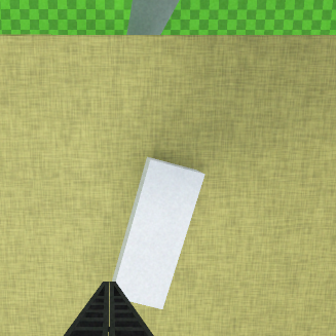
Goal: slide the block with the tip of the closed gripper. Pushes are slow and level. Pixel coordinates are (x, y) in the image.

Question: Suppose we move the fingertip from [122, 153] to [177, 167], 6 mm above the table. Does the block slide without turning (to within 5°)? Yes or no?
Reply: No
